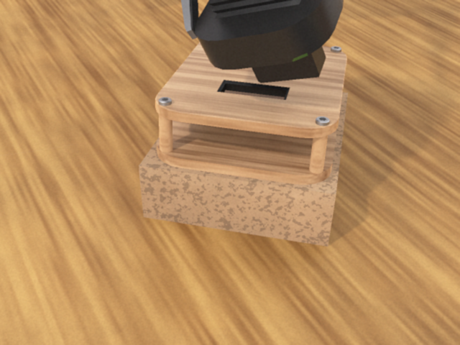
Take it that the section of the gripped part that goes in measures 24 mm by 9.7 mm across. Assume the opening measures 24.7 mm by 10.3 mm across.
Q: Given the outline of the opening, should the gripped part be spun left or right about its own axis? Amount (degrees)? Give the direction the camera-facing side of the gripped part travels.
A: Right, 11 degrees
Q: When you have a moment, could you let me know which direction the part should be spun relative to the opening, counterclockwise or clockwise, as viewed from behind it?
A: Counterclockwise
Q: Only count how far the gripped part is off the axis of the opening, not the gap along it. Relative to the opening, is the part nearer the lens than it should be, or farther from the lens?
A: Nearer
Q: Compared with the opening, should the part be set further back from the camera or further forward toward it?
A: Further back
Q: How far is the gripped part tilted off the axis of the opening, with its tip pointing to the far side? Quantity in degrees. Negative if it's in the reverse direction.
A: 15
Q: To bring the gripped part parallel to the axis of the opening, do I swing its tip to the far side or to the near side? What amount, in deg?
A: Near side, 15 degrees
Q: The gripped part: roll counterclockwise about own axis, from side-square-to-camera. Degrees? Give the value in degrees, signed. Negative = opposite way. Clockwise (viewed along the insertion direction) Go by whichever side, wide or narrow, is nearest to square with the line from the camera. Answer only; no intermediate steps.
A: -29
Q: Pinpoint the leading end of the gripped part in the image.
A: (292, 71)
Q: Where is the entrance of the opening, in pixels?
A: (253, 89)
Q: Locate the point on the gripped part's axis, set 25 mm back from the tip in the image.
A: (268, 14)
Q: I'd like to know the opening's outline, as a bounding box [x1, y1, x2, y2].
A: [219, 80, 287, 98]
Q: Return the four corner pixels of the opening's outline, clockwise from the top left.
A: (225, 80), (287, 88), (283, 98), (219, 90)
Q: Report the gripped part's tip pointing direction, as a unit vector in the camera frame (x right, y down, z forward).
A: [0.39, 0.66, 0.64]
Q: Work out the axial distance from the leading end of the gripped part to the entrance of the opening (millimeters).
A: 12 mm
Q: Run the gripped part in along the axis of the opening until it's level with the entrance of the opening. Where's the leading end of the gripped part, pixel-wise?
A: (289, 101)
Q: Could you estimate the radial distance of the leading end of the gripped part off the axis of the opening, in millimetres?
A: 16 mm
